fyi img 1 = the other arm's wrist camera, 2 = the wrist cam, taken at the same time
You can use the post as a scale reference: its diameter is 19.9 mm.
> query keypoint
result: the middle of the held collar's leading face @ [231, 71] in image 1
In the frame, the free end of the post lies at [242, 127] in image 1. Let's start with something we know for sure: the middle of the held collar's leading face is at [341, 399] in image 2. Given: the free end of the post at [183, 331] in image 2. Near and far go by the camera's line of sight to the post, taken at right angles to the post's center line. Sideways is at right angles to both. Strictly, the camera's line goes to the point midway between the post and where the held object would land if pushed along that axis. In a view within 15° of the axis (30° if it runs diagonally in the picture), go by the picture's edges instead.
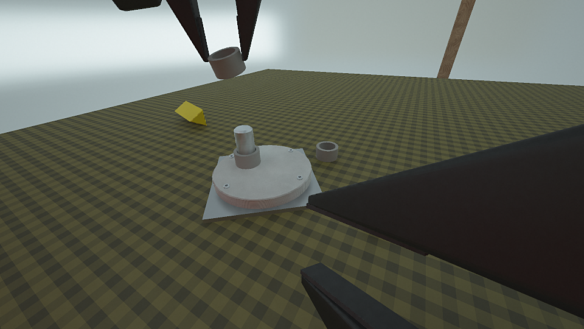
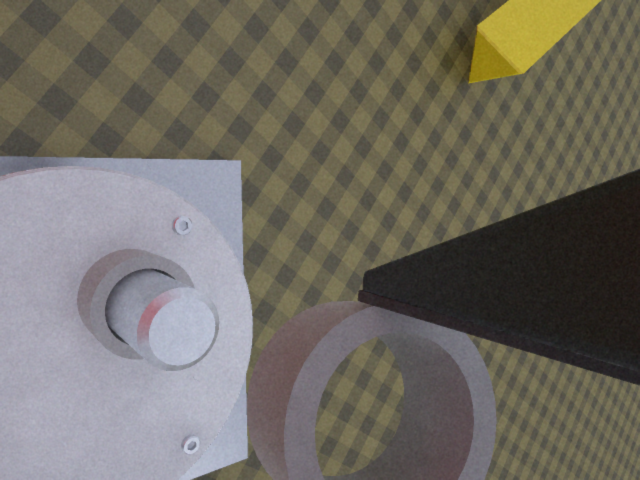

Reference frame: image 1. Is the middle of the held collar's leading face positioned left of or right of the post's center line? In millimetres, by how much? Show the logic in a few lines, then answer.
Leading end at [231, 71], post at [242, 127]
Gap along the axis ≈ 54.0 mm
Pushed straight on, it lands at [240, 126]
Its miss has a component of 2.3 px left
Scale that way ≈ 0.97 px/mm
Offset = 2.3 / 0.97 = 2.4 mm
Final answer: Left, 2.4 mm
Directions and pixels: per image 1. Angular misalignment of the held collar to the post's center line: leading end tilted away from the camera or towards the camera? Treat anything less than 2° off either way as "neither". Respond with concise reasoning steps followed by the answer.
If it were straight, the held collar would be seen about 83° from end-on
It's seen about 71° from end-on
Its back end leans 83 - 71 = 12° towards the camera, so its leading end points away from the camera
Final answer: Away
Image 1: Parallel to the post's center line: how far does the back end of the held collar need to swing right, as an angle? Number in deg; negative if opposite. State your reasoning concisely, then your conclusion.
Leading end at [231, 71]
10 mm back along its center line: [226, 60]
If it were straight, that would be at [229, 59]
The difference has a component of 2.7 px left
At about 1.15 px/mm, that's 2.7 / 1.15 = 2.3 mm
Its back end leans asin(2.3 / 10) = 13° that way, so its leading end points right
Final answer: +13
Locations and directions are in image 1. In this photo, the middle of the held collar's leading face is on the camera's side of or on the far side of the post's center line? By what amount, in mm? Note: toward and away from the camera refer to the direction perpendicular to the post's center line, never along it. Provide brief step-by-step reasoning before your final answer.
Image 1: leading end at [231, 71], post at [242, 127]
Image 2: leading end at [341, 399], post at [183, 331]
Let g be the gap along the axis, d the offset away from image 1's camera, and s the offset to the right in image 1
s ≈ -2.4 mm
In image 1 it looks 51.6 mm out along the axis: 0.93 g + 0.36 d = 51.6
In image 2 it looks -4.2 mm across the axis (down is positive): -0.73 d + 0.69 s = -4.2
Solving: g = 54.1 mm, d = 3.5 mm
Final answer: Far side, 3.5 mm
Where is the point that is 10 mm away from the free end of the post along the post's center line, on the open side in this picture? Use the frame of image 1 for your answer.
[241, 118]
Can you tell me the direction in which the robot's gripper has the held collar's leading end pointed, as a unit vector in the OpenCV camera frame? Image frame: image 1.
[0.20, 0.66, 0.72]
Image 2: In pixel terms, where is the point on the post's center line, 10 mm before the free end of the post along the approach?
[200, 342]
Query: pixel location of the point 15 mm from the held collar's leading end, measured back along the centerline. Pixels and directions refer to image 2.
[393, 422]
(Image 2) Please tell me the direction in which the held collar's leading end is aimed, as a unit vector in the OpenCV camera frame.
[-0.38, 0.10, 0.92]
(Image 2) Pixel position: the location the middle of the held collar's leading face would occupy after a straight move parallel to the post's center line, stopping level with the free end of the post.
[196, 317]
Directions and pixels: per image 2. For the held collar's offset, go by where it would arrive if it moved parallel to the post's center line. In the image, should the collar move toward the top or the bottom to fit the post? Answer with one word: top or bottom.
bottom
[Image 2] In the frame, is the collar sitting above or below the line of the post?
Above
